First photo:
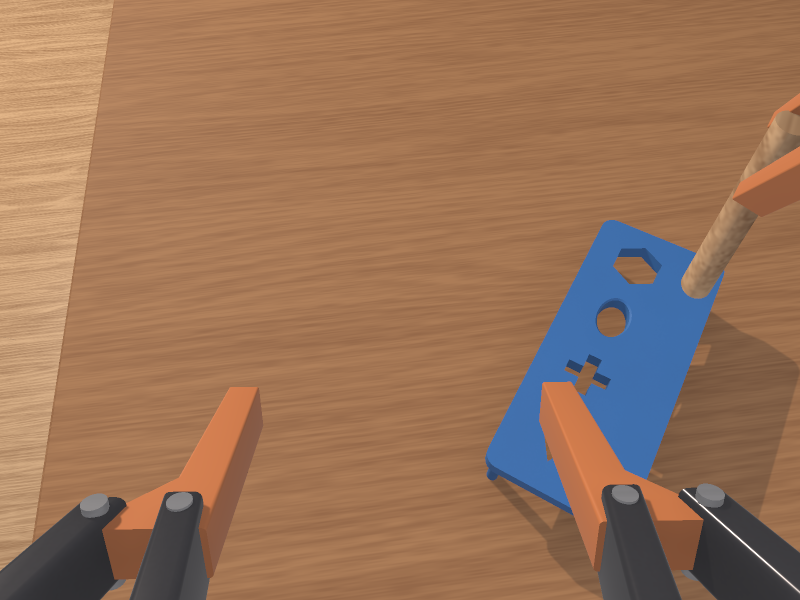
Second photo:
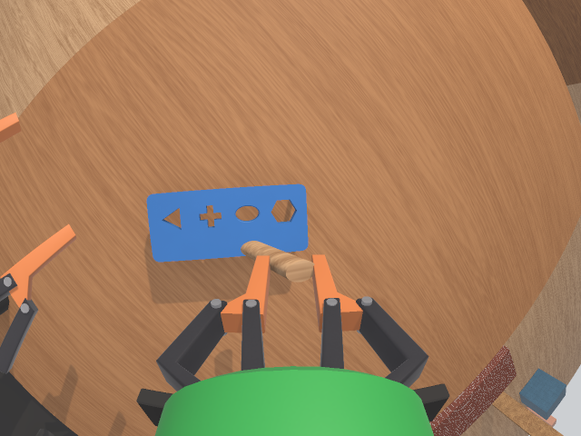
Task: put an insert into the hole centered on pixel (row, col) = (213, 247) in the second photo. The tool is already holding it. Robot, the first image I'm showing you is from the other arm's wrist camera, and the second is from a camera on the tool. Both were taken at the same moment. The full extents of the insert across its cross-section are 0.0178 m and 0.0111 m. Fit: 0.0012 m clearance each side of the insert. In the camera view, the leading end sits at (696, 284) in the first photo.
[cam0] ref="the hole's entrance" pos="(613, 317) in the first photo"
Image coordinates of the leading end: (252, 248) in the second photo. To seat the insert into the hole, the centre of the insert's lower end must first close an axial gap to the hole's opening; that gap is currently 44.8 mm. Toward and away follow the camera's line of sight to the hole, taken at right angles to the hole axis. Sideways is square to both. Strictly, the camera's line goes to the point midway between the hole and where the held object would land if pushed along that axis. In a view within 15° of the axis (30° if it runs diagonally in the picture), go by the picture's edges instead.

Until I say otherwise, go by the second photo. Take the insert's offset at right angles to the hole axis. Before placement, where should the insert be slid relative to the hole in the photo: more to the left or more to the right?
It should be slid more to the left.
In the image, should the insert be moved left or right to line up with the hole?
Left
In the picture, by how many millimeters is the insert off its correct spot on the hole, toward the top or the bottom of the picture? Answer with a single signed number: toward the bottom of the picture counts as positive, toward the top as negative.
+20.3 mm
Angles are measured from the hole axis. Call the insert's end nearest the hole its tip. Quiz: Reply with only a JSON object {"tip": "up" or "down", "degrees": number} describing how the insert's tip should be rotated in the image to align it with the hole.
{"tip": "up", "degrees": 2}
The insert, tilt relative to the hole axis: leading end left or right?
Left
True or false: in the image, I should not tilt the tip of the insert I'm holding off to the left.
True
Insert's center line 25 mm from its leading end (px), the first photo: (726, 233)
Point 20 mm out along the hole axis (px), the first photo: (626, 294)
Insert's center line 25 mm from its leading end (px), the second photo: (266, 255)
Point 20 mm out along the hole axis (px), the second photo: (248, 216)
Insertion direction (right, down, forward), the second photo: [-0.20, -0.12, 0.97]
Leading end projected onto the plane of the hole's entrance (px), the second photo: (248, 237)
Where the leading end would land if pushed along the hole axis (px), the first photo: (657, 337)
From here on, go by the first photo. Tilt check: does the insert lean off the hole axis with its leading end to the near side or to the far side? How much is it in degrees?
17° to the near side
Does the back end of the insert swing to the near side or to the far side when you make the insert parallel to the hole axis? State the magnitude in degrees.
17° to the near side
